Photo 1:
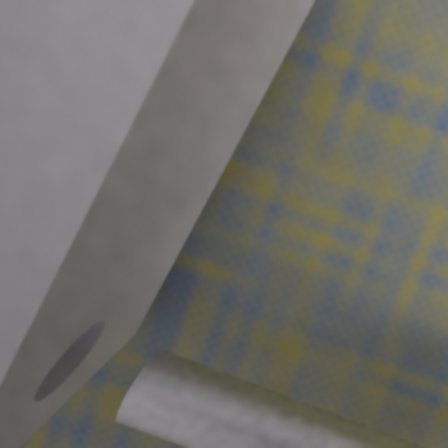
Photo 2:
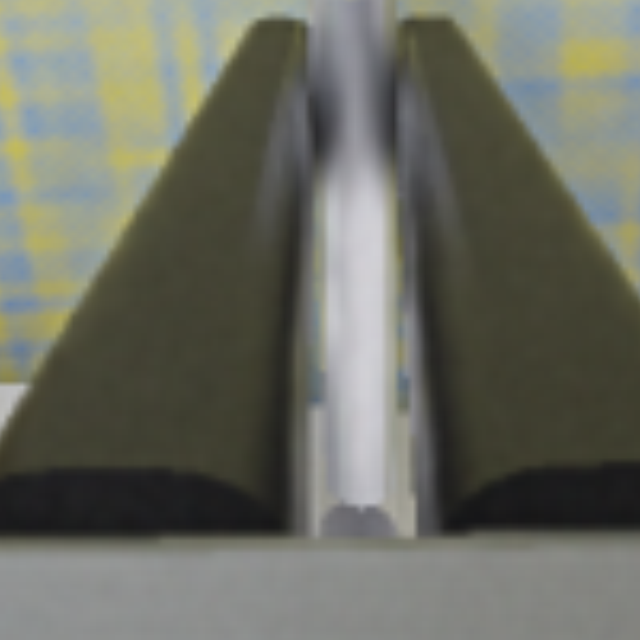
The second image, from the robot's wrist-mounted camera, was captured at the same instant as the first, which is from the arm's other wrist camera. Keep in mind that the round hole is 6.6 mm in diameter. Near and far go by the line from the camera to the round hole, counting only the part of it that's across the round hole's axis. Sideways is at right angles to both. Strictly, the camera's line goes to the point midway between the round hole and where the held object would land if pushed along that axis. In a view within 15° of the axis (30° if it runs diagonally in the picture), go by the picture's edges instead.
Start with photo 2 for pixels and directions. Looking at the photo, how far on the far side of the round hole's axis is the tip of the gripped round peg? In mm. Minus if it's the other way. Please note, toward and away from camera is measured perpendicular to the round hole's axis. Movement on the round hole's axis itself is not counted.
+0.4
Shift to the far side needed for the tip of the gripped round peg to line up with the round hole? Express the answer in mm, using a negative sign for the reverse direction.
-0.4
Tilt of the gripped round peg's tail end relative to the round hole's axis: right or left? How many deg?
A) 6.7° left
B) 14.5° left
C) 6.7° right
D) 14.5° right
A
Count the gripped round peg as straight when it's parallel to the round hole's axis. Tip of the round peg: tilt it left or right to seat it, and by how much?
Left by 6.7°
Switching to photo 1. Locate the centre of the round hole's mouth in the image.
[72, 359]
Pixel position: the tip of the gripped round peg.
[141, 384]
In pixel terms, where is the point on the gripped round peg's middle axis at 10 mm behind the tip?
[247, 423]
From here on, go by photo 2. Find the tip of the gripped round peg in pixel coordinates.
[361, 476]
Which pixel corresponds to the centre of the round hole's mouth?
[358, 535]
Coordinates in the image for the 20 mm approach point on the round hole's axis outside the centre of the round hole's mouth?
[385, 348]
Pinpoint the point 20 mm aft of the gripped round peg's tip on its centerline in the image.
[357, 278]
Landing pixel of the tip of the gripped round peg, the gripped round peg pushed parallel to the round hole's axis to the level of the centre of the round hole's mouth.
[353, 531]
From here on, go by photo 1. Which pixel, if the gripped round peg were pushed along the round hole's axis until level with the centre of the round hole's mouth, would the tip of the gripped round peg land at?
[77, 352]
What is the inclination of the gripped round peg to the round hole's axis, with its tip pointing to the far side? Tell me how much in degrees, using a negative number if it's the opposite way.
+4.9
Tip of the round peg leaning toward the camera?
No
